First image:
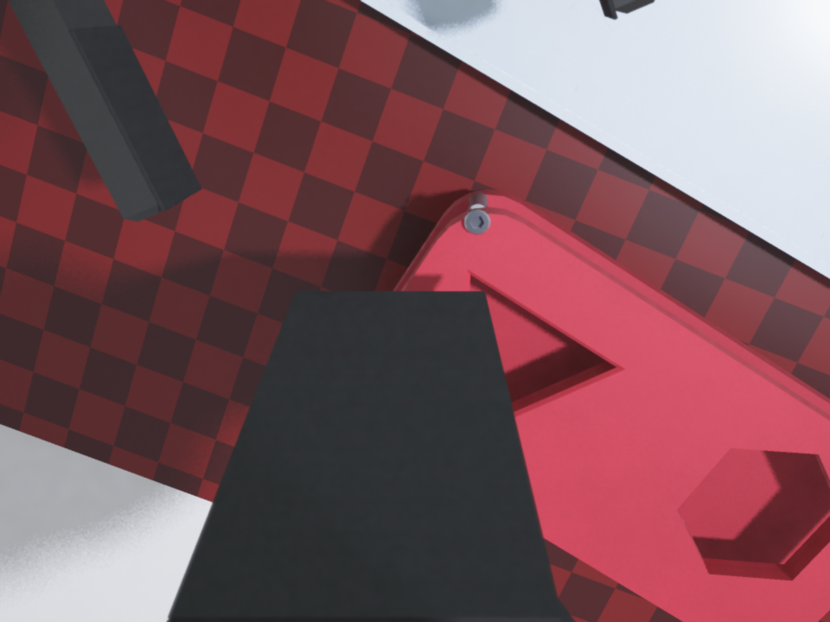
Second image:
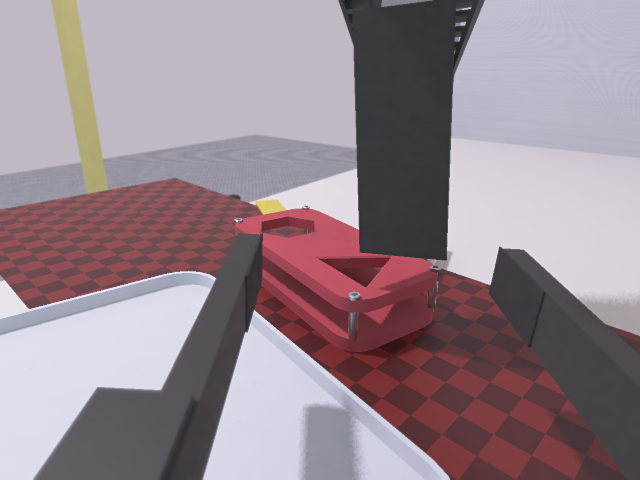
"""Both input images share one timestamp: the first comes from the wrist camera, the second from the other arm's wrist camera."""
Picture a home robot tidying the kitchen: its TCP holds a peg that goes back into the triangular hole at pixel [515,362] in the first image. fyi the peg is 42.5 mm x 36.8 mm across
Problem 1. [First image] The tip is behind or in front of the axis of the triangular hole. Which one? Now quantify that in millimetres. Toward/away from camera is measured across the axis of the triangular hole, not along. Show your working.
The first image: tip at (390, 341), triangular hole at (515, 362)
The second image: tip at (407, 248), triangular hole at (358, 265)
Let g be the gap along the axis, d the offset away from the first image's camera, and s the offset to the right in the first image
s ≈ -30.4 mm
In the first image it looks -6.4 mm out along the axis: 0.38 g + 0.91 d + 0.17 s = -6.4
In the second image it looks 10.1 mm out along the axis: 0.91 g + 0.39 d + 0.16 s = 10.1
Solving: g = 20.7 mm, d = -10.0 mm
=> in front, 10.0 mm
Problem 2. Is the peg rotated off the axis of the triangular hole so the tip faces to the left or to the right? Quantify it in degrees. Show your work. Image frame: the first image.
Tip at (390, 341)
50 mm back along its center line: (383, 448)
If it were straight, that would be at (359, 442)
The difference has a component of 24.7 px to the right
At about 5.68 px/mm, that's 24.7 / 5.68 = 4.3 mm
Its tail end leans asin(4.3 / 50) = 5° that way, so its tip points to the left
=> left, 5°
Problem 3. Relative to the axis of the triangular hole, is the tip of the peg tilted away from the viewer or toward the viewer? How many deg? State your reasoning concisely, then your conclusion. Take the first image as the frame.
Tip at (390, 341)
50 mm back along its center line: (383, 448)
If it were straight, that would be at (359, 442)
The difference has a component of 4.2 px away from the viewer
At about 5.09 px/mm, that's 4.2 / 5.09 = 0.8 mm
Its tail end leans asin(0.8 / 50) = 1° that way, so its tip points toward the viewer
=> toward, 1°
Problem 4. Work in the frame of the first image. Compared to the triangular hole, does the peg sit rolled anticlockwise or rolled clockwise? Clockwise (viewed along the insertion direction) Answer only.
anticlockwise
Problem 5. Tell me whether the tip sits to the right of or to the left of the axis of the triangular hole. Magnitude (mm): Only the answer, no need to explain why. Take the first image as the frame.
left, 30.4 mm
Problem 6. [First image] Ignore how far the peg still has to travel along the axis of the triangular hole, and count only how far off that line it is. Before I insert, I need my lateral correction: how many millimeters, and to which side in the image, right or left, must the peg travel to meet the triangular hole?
30.4 mm, right
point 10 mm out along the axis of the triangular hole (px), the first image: (516, 377)
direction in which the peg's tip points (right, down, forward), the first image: [0.00, -0.34, 0.94]
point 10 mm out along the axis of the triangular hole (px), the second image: (358, 249)
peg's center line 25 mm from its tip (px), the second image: (407, 199)
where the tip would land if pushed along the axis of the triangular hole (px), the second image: (403, 284)
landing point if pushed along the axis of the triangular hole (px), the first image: (399, 312)
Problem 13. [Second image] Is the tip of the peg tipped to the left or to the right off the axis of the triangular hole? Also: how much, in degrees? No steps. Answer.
right, 4°
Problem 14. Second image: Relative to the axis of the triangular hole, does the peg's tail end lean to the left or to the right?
left
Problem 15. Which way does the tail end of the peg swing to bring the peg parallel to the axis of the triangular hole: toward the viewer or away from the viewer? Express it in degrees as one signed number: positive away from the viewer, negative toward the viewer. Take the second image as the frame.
-3
